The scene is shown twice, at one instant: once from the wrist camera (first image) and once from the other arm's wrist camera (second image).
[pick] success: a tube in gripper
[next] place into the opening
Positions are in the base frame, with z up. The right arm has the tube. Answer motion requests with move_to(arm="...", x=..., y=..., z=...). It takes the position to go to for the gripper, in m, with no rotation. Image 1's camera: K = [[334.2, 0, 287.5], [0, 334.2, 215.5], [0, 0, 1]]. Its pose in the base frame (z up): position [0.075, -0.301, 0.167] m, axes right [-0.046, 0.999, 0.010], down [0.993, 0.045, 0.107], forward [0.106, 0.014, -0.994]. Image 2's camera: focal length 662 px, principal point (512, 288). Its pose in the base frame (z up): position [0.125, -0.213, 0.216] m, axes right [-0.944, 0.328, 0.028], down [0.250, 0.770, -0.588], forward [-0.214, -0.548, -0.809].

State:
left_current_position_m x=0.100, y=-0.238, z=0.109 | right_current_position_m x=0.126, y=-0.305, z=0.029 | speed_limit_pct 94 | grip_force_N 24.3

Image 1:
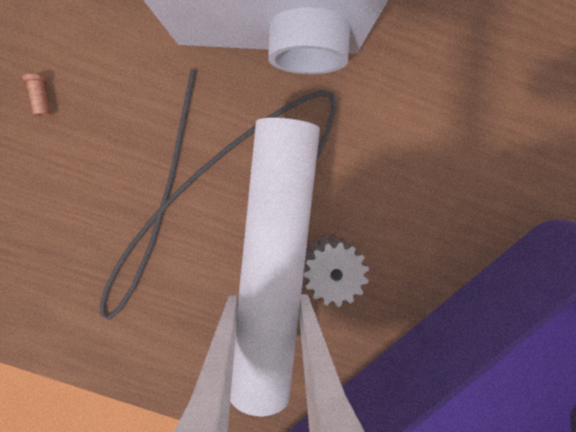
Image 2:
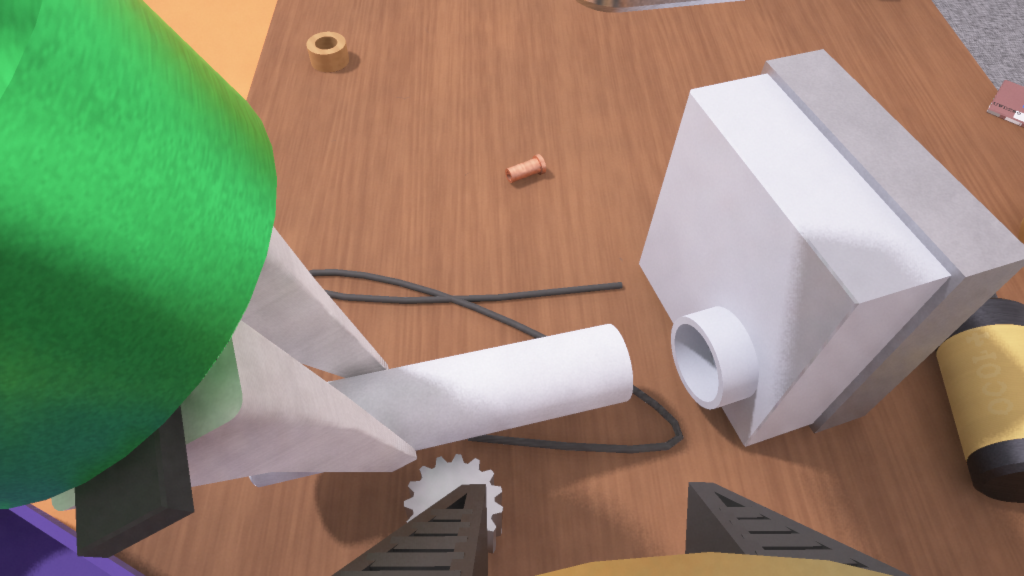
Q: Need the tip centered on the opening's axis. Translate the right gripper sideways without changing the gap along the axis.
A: move_to(arm="right", x=0.126, y=-0.298, z=0.026)
